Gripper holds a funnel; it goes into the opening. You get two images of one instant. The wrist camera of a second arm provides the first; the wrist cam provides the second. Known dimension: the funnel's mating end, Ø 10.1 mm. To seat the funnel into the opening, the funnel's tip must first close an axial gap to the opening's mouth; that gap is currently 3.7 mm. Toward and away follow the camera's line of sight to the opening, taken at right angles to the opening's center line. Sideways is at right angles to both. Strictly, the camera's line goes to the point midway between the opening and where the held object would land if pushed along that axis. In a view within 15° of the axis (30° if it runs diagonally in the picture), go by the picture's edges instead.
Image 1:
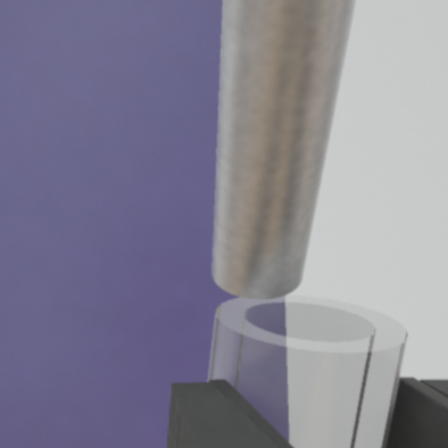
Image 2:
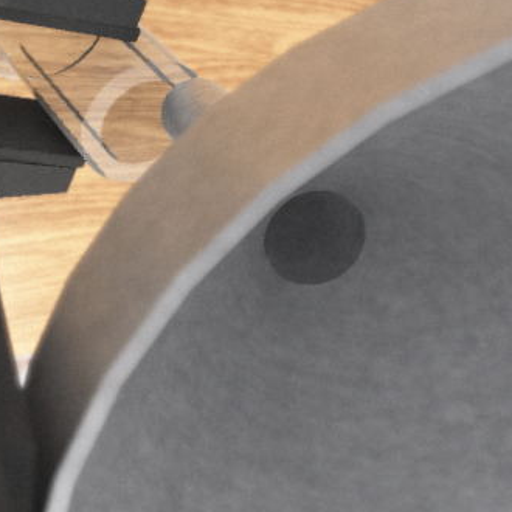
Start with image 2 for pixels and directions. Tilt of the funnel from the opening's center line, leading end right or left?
right
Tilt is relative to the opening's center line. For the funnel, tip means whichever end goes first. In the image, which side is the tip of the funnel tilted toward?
Right
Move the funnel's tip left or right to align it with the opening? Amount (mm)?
5 mm left
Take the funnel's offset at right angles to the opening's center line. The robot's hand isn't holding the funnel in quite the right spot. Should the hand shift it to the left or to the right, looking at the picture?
It should shift it to the left.
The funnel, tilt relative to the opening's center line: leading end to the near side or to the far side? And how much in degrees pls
21 degrees to the far side
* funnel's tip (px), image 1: (256, 273)
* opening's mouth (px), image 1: (308, 320)
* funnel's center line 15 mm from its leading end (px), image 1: (273, 128)
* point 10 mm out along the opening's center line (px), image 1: (324, 214)
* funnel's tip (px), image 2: (195, 111)
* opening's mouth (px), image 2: (145, 123)
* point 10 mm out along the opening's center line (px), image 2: (185, 167)
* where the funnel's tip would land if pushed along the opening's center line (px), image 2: (180, 96)
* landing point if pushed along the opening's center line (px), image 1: (251, 310)
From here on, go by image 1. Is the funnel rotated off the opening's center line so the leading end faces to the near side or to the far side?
far side
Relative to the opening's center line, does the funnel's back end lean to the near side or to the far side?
near side
